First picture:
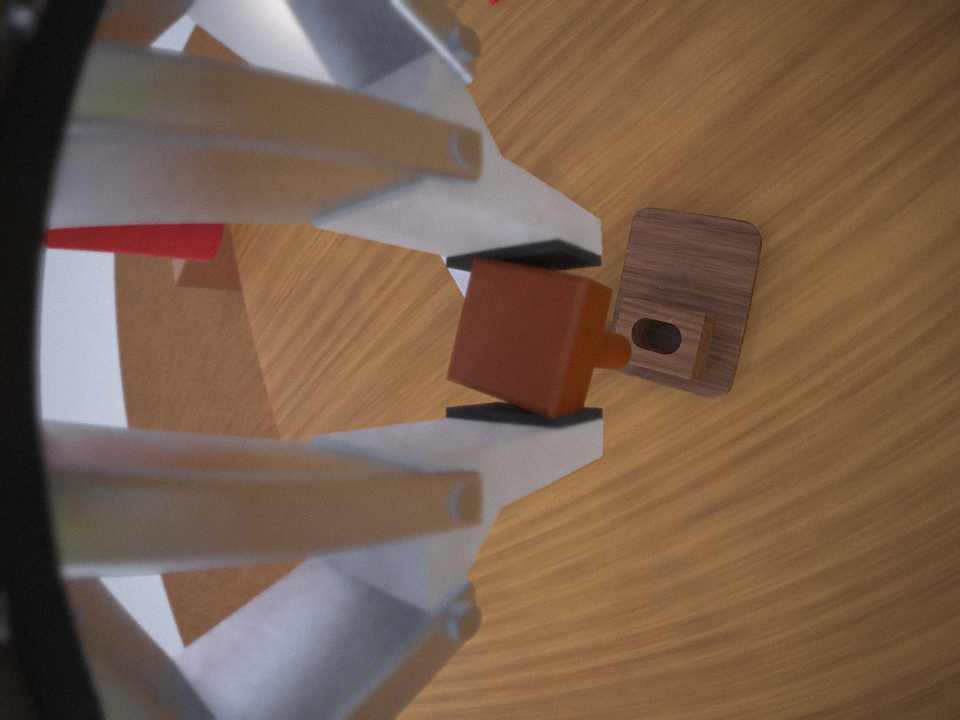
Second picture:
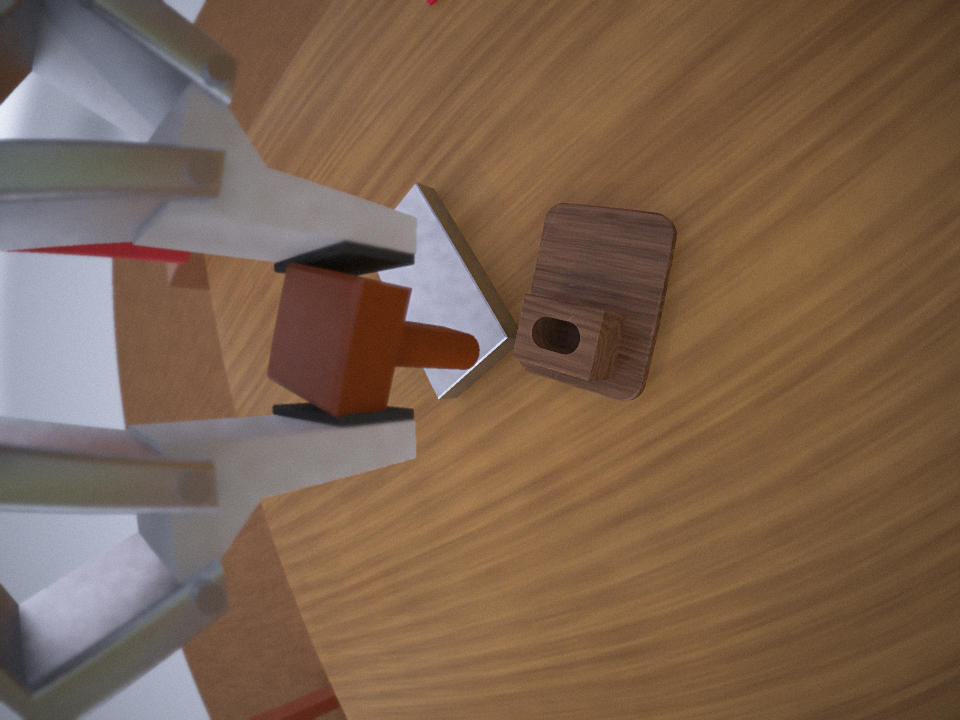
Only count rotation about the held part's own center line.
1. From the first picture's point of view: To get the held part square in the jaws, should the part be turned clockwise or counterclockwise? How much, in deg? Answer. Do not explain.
Counterclockwise, 15 degrees
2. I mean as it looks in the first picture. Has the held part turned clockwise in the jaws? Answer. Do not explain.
Yes
